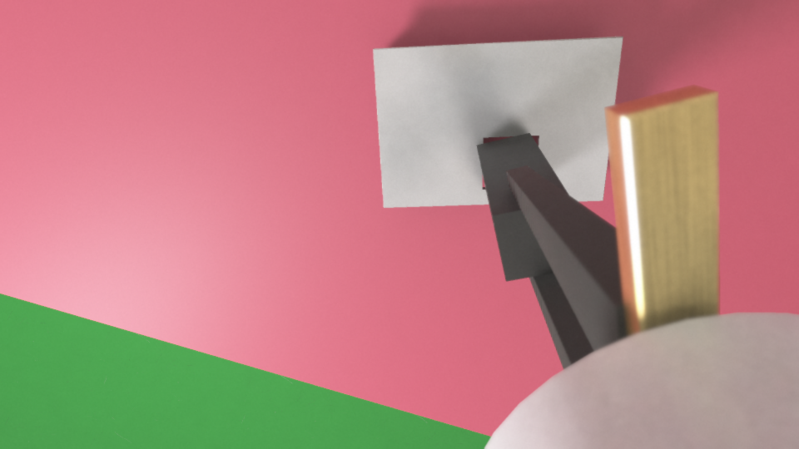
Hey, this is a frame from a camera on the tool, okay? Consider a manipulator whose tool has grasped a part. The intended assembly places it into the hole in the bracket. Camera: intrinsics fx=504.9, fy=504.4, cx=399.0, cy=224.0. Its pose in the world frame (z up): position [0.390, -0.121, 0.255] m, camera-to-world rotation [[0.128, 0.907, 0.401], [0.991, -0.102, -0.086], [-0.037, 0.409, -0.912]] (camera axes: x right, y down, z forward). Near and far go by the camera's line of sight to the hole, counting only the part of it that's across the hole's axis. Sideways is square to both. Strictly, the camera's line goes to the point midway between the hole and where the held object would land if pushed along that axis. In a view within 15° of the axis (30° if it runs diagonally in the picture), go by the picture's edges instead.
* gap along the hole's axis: 1 mm
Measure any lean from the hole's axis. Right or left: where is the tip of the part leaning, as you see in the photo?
right
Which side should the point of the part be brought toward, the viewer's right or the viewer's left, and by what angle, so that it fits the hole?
The viewer's left, 2.1°
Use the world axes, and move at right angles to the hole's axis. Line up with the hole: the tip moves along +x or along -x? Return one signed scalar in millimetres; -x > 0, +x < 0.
0
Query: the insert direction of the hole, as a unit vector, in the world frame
[0.00, 0.00, -1.00]
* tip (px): (507, 163)
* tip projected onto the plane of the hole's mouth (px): (507, 163)
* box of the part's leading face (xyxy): [476, 132, 537, 193]
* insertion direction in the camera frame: [0.04, -0.41, 0.91]
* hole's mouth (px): (510, 163)
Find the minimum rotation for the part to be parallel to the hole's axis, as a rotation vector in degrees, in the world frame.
[-2, 0, 0]
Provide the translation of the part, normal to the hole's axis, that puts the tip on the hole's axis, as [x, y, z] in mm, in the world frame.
[0.0, 1.3, 0.0]
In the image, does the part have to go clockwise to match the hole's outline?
Yes.
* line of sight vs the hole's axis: 19.8°
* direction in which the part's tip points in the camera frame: [0.08, -0.41, 0.91]
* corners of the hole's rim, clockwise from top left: (483, 137), (539, 135), (535, 187), (482, 189)
